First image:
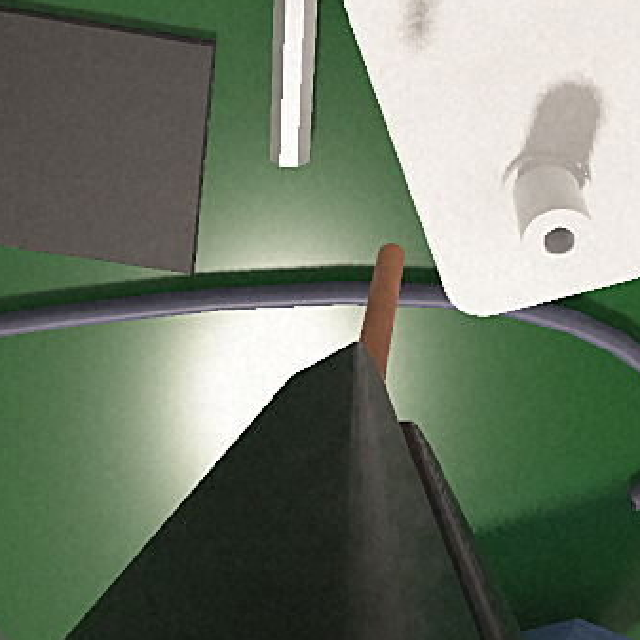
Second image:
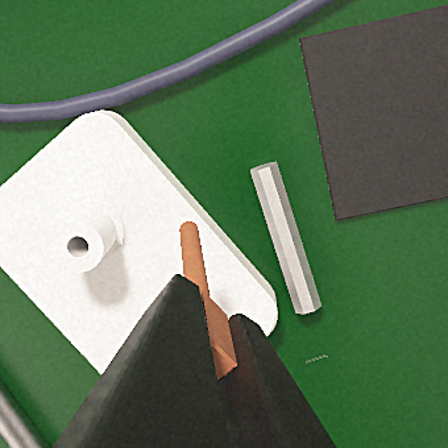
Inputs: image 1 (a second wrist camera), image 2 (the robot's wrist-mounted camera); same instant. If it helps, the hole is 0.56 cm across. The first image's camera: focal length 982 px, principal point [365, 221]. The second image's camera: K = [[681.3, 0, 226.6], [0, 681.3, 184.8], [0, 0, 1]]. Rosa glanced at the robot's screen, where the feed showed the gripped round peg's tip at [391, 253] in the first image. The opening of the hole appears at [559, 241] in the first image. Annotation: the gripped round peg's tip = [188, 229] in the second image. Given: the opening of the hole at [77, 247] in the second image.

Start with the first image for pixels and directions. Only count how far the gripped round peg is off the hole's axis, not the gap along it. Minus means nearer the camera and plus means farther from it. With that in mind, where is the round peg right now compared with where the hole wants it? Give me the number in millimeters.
-9.9 mm

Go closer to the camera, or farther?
Farther.

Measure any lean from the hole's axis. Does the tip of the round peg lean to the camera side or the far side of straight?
It leans to the far side, by 9°.

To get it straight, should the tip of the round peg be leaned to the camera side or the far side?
Lean it 9° to the camera side.

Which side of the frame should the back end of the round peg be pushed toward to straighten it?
Right

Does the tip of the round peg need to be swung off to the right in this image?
No.

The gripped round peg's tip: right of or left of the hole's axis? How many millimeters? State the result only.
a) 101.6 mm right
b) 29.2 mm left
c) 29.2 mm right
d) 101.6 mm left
b

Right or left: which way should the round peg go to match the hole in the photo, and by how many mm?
Right, 29.2 mm
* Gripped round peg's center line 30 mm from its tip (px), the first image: [375, 339]
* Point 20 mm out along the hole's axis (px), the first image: [578, 304]
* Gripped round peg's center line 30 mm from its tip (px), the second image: [195, 278]
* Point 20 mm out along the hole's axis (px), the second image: [55, 269]
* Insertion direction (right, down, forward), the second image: [0.04, -0.17, 0.98]
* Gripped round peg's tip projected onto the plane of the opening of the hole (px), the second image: [192, 218]
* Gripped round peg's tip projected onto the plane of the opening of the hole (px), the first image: [391, 220]
